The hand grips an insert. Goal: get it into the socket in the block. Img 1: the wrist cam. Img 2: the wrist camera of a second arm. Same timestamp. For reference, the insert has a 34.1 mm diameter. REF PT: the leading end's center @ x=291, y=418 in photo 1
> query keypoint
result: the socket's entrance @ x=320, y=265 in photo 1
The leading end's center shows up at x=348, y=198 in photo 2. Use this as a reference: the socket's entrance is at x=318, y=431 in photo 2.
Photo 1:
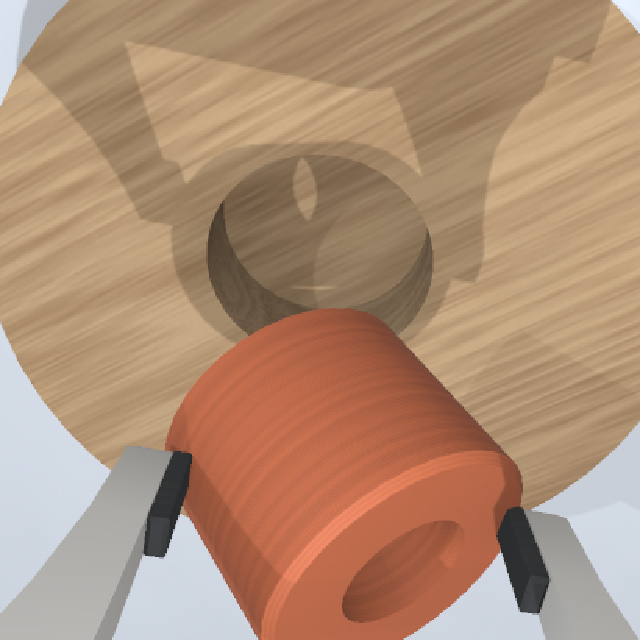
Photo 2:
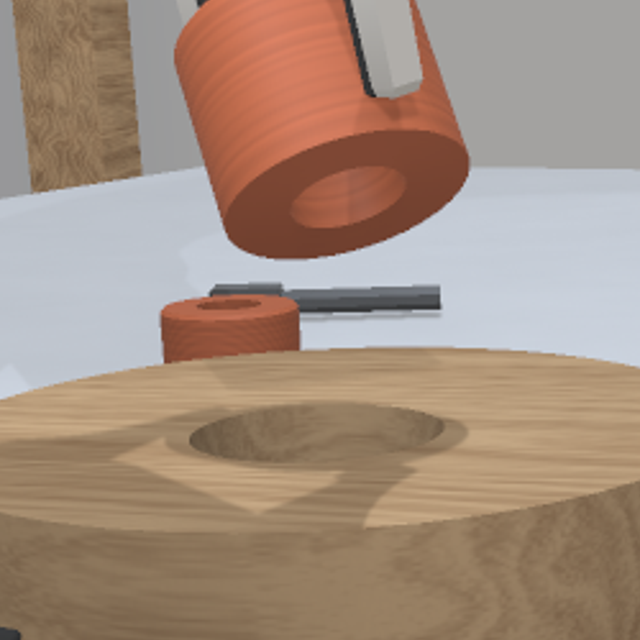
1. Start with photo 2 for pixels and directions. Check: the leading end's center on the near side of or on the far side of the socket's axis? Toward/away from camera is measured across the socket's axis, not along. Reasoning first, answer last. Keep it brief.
Photo 2: leading end at x=348, y=198, socket at x=318, y=431
Photo 1: leading end at x=291, y=418, socket at x=320, y=265
Let g be the gap along the axis, d the offset away from photo 2's camera, and s the offset to the right in photo 2
s ≈ 6.0 mm
In photo 2 it looks 30.9 mm out along the axis: 0.97 g + 0.22 d = 30.9
In photo 1 it looks -1.0 mm across the axis (right is positive): 0.83 d - 0.56 s = -1.0
Solving: g = 31.2 mm, d = 2.8 mm
=> Far side
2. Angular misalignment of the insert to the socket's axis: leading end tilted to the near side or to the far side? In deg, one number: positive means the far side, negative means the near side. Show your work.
If it were straight, the insert would be seen about 84° from end-on
It's seen about 116° from end-on
Its back end leans 116 - 84 = 32° to the far side, so its leading end points to the near side
=> -32
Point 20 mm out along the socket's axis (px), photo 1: x=311, y=331
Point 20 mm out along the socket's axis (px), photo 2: x=308, y=285
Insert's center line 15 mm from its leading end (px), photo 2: x=317, y=101
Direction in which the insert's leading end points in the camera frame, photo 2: [0.31, 0.92, -0.24]
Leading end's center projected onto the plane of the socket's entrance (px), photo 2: x=361, y=424
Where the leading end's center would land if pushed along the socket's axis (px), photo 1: x=308, y=301
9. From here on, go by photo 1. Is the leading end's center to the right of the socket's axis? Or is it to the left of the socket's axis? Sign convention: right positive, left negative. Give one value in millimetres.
-1.0
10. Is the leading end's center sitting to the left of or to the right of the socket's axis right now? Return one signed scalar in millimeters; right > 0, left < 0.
-1.0
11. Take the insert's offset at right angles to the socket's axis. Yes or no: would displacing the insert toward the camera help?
Yes
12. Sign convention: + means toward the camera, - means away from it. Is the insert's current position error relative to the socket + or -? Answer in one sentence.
The error is -.
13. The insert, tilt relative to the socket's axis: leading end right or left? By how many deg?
34° left
